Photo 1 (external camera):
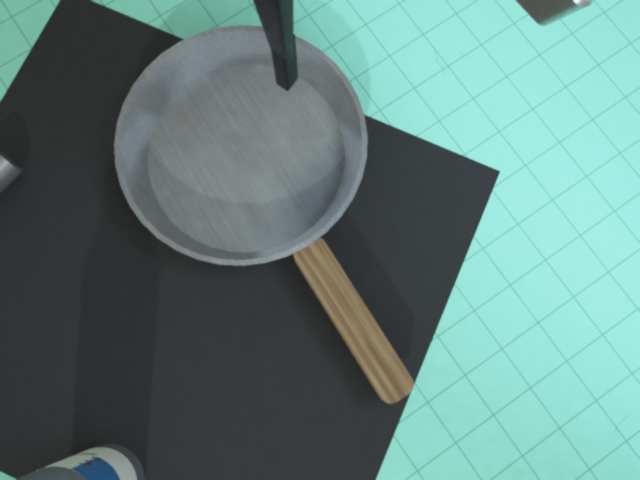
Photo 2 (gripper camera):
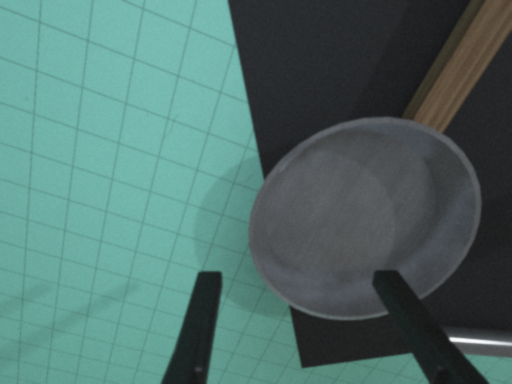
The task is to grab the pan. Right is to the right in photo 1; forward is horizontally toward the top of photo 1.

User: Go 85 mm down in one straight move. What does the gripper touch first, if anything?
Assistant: Nothing
